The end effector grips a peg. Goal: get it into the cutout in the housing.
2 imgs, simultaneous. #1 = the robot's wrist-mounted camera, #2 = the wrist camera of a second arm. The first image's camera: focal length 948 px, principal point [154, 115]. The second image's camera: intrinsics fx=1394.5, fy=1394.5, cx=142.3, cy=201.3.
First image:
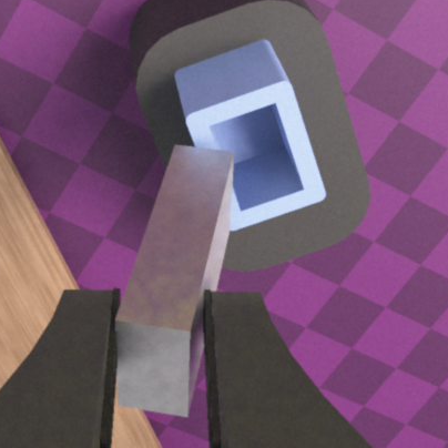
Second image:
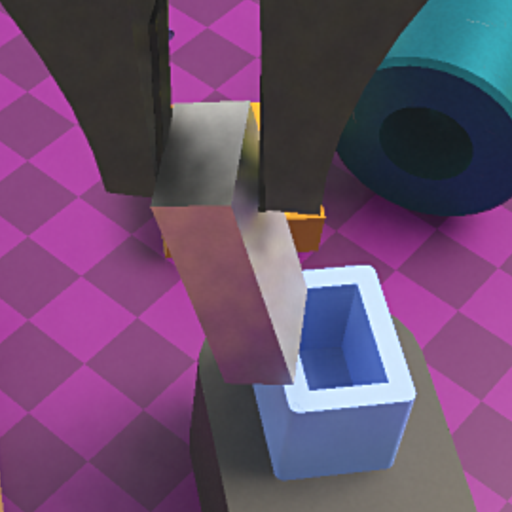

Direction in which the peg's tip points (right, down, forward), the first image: [0.21, -0.52, 0.83]
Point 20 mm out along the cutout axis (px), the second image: [354, 248]
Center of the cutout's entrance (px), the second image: [333, 335]
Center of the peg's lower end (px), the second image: [267, 335]
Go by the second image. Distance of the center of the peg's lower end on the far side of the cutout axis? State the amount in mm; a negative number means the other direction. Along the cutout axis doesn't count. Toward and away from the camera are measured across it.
-4.4
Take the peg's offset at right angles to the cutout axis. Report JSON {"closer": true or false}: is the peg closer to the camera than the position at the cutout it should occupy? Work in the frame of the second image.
{"closer": true}
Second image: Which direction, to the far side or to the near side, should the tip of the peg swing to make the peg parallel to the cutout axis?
Near side
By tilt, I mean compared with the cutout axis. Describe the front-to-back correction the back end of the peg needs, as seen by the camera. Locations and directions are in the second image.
Leaning away from the camera
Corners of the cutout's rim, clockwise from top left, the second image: [281, 290], [357, 283], [389, 382], [308, 391]
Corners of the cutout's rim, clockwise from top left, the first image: [209, 126], [275, 102], [304, 189], [240, 211]
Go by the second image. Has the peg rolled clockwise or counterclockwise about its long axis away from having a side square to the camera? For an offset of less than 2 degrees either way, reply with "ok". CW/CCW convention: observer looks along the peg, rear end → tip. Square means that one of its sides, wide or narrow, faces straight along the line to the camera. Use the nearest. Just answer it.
Clockwise
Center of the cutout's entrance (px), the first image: [257, 158]
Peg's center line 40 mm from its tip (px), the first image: [154, 361]
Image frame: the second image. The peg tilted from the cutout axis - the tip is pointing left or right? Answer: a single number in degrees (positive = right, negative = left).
16
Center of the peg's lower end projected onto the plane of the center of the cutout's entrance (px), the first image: [201, 180]
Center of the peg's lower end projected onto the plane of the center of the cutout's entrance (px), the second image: [265, 344]
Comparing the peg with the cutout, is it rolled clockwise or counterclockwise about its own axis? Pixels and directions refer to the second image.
Clockwise
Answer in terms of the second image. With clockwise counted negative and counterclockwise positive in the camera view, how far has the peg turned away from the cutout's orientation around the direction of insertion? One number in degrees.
-20°
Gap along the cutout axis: 2.4 mm
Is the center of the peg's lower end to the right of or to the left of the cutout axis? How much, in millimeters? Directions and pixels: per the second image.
Left, 9.5 mm
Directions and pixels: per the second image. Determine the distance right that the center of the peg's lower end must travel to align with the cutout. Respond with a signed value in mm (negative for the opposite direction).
9.5
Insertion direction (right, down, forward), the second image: [-0.04, 0.66, 0.75]
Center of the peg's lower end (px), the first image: [203, 187]
